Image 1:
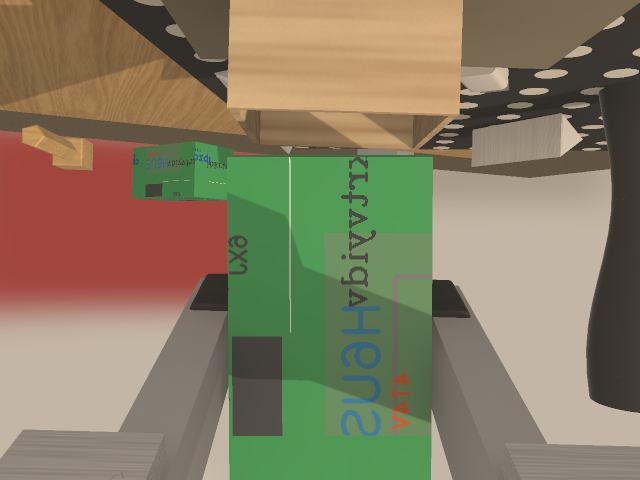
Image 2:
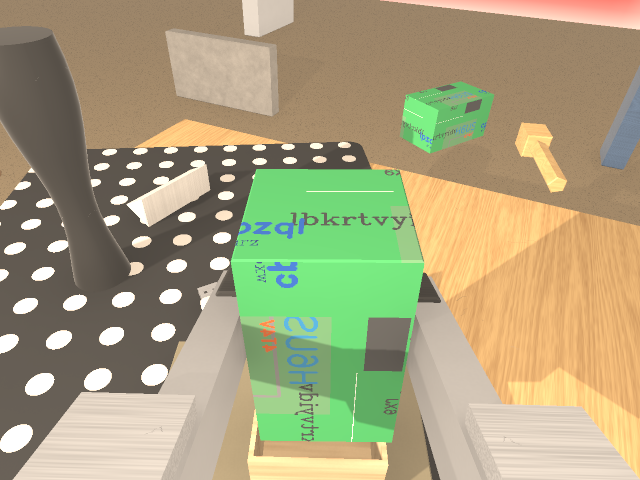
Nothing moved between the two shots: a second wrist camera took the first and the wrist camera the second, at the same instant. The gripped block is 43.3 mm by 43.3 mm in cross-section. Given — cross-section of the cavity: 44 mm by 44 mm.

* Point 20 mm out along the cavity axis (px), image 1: [336, 213]
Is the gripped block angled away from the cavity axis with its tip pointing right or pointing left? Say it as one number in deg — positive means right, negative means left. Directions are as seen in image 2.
+2
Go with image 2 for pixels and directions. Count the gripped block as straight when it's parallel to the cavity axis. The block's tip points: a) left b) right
b
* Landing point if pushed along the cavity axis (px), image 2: [325, 397]
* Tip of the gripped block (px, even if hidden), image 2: [326, 385]
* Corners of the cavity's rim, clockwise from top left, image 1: [237, 109], [448, 115], [412, 149], [259, 144]
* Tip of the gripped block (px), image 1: [328, 165]
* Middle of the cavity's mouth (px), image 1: [339, 132]
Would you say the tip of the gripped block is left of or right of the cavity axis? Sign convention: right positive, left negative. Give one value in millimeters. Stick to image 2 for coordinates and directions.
+2.4
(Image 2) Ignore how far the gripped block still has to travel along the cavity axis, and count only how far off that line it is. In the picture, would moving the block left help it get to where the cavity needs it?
Yes
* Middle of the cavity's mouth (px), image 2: [319, 399]
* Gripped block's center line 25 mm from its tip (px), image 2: [326, 340]
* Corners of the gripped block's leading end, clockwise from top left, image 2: [274, 339], [378, 340], [390, 441], [262, 440]
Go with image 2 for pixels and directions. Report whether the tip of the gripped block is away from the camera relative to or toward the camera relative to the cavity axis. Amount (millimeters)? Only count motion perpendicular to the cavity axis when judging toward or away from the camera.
1.0 mm away
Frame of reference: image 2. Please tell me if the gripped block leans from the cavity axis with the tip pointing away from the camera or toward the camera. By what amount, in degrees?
1° toward
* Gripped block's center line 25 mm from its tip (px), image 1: [328, 265]
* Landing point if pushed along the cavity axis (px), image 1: [329, 132]
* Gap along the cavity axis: 8.1 mm
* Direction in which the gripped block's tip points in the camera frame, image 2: [0.00, 0.80, 0.60]
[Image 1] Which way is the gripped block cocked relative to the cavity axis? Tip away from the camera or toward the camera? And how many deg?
1° toward
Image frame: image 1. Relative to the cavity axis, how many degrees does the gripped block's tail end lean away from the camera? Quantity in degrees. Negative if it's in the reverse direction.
+1
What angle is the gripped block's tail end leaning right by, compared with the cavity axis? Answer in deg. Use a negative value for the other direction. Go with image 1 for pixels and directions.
+2
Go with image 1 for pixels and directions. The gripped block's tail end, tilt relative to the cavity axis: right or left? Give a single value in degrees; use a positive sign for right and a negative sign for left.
+2
